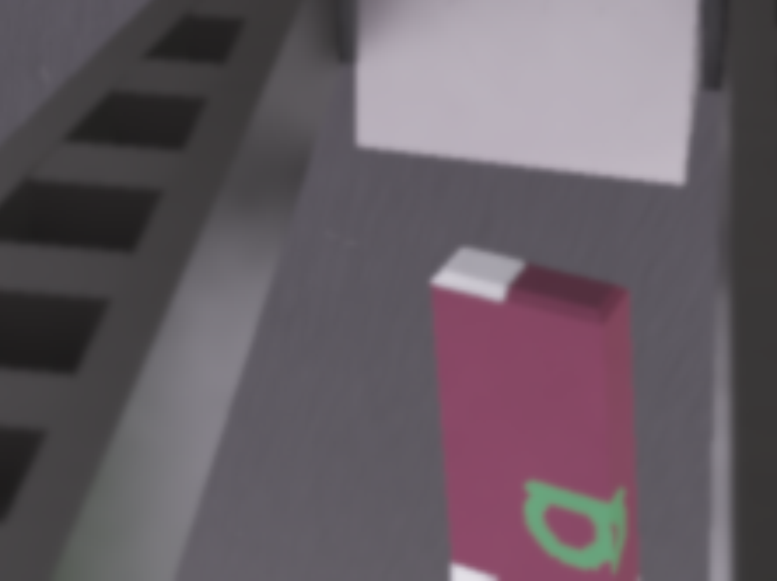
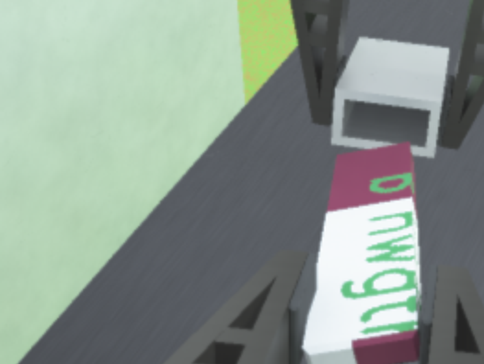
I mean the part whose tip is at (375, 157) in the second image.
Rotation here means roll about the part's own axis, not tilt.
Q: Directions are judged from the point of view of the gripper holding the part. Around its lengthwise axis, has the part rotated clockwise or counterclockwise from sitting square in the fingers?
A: Counterclockwise
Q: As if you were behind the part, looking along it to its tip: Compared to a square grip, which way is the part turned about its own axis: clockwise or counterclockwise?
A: Counterclockwise
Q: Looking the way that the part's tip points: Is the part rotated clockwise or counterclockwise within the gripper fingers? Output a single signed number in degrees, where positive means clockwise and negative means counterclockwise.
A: -14
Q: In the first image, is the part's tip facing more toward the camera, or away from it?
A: Toward
